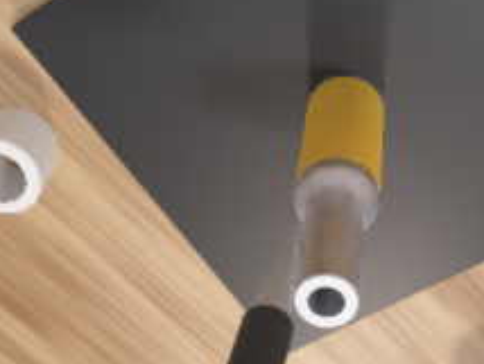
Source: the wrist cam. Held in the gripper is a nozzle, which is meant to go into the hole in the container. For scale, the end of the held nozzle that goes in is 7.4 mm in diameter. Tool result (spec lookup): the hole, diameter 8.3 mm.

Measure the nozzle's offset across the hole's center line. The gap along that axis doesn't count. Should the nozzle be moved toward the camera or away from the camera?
away from the camera

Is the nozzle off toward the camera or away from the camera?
toward the camera

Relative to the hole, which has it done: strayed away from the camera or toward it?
toward

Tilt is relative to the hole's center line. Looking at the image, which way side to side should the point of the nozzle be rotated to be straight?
Left

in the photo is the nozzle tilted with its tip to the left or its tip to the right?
right

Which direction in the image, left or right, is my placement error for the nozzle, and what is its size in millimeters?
Left, 8 mm

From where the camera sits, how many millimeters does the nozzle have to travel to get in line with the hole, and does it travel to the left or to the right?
8 mm, to the right
